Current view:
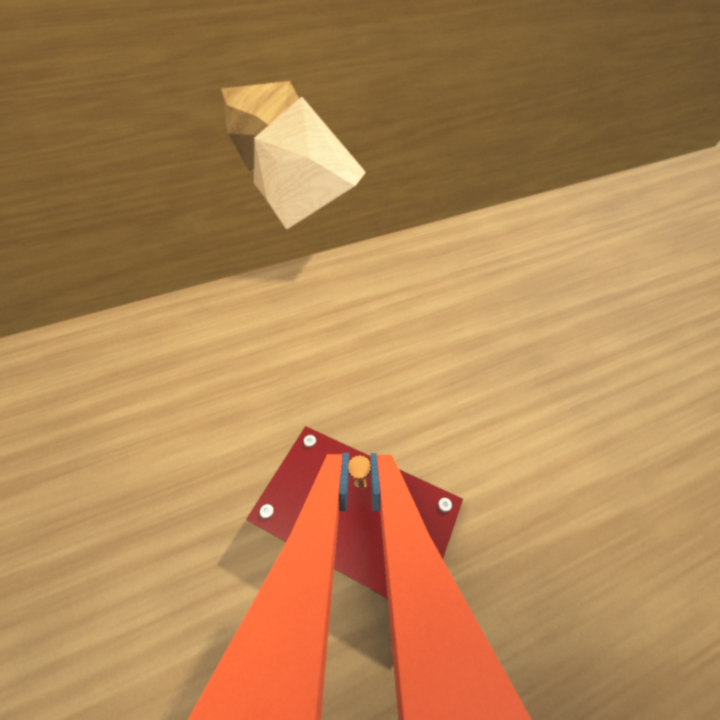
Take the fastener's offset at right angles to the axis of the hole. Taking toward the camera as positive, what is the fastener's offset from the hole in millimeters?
5 mm
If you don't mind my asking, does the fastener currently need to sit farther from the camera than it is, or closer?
farther
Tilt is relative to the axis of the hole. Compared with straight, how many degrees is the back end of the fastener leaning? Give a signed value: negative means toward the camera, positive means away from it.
-3°
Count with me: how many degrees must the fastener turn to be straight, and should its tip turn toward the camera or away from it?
3 degrees, toward the camera.
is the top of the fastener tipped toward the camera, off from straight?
yes
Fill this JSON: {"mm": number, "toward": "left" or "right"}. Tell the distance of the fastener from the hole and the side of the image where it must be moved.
{"mm": 1, "toward": "left"}
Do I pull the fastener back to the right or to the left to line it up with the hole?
left
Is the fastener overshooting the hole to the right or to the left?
right
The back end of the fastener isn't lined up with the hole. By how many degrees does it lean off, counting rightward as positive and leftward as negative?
-3°
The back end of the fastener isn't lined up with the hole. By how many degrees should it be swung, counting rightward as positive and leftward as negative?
+3°
